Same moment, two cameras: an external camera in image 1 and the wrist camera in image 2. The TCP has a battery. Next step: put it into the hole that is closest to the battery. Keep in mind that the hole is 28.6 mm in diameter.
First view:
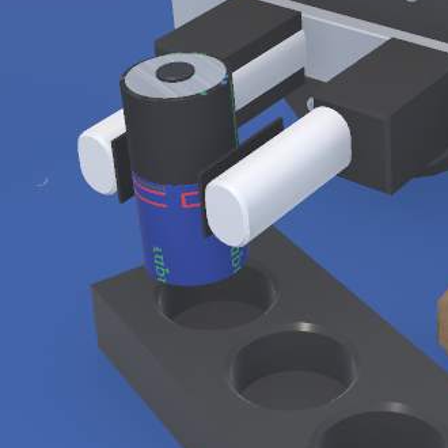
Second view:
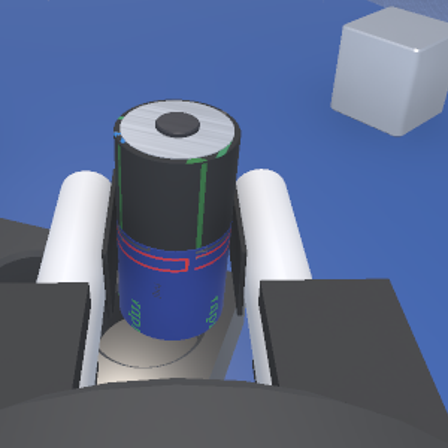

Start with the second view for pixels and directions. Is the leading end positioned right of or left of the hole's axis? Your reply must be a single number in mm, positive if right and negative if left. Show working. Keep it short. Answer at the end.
Leading end at (171,301), hole at (146,318)
Gap along the axis ≈ 7.1 mm
Pushed straight in, it lands at (171,320)
Its miss has a component of 24.7 px right
Scale that way ≈ 3.87 px/mm
Offset = 24.7 / 3.87 = 6.4 mm
=> 6.4

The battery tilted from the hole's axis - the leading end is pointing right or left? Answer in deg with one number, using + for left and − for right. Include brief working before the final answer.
Leading end at (171,301)
50 mm back along its center line: (177,127)
If it were straight, that would be at (168,127)
The difference has a component of 9.0 px right
At about 4.91 px/mm, that's 9.0 / 4.91 = 1.8 mm
Its back end leans asin(1.8 / 50) = 2° that way, so its leading end points left
=> 2

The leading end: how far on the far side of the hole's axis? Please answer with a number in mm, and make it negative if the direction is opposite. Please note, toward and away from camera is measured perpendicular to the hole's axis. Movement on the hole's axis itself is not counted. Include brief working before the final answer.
The second view: leading end at (171,301), hole at (146,318)
The first view: leading end at (197,257), hole at (216,291)
Let g be the gap along the axis, d the offset away from the second view's camera, and s the offset to the right in the second view
s ≈ 6.4 mm
In the second view it looks 3.9 mm out along the axis: 0.68 g + 0.73 d - 0.02 s = 3.9
In the first view it looks 8.6 mm out along the axis: 0.82 g - 0.44 d + 0.38 s = 8.6
Solving: g = 7.0 mm, d = -1.0 mm
=> -1.0
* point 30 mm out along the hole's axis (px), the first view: (208,186)
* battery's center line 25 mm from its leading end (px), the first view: (186,168)
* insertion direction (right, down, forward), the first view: [0.03, 0.89, 0.45]
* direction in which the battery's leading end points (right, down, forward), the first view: [0.06, 0.90, 0.43]
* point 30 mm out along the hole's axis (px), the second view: (142,228)
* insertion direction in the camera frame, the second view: [0.00, 0.81, 0.59]
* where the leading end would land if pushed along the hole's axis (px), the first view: (199,280)
